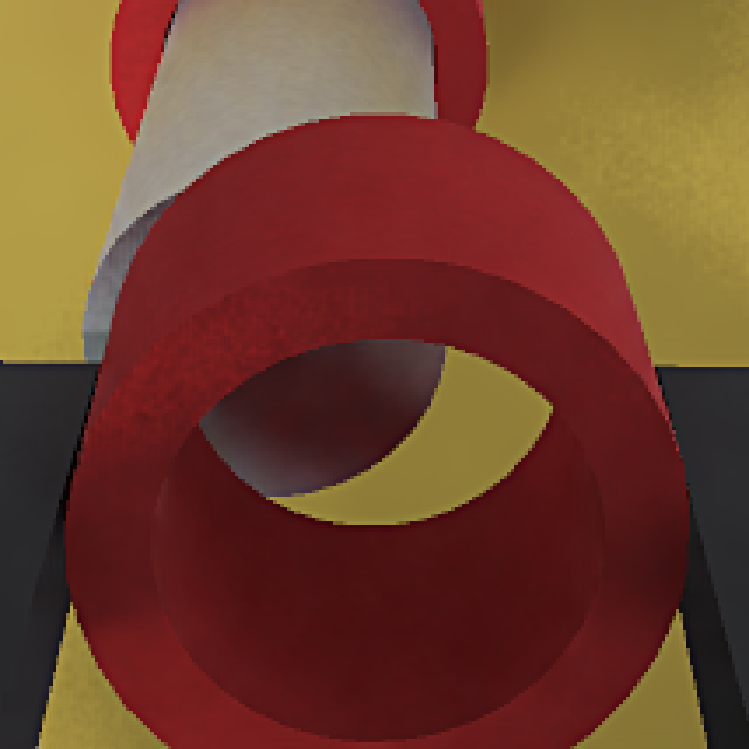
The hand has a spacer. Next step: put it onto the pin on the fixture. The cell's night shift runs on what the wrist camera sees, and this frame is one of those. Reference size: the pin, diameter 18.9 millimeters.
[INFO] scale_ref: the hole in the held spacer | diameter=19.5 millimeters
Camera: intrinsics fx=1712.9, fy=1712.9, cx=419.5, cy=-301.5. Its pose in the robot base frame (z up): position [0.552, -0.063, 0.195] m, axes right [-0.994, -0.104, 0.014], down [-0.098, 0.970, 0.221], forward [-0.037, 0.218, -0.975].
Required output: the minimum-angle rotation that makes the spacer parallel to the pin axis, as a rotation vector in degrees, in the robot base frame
[-2, 1, 0]
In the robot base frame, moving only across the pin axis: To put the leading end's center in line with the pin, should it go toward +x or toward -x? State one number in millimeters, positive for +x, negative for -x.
5.7
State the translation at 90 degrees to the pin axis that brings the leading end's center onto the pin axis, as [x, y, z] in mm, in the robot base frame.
[5.7, 0.8, 0.0]
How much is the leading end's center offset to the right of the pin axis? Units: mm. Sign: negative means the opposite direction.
5.7
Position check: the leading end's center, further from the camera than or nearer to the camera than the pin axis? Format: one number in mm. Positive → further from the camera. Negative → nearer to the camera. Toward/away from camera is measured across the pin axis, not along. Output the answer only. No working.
-0.6
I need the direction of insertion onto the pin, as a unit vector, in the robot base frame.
[0.00, 0.00, -1.00]
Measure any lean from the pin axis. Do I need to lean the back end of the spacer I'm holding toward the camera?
No.
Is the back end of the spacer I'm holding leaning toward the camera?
Yes.
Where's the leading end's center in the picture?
(375, 356)
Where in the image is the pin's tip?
(264, 339)
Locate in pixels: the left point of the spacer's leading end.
(111, 344)
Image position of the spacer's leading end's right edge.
(635, 368)
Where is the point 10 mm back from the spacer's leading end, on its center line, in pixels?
(378, 481)
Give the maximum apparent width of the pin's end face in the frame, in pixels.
363 px
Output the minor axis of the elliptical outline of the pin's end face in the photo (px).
321 px
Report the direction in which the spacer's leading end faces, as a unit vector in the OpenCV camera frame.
[-0.04, -0.19, 0.98]
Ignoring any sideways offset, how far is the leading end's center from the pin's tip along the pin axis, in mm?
1.8 mm
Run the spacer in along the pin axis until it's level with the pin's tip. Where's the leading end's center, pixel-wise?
(375, 336)
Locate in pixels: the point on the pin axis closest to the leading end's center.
(262, 360)
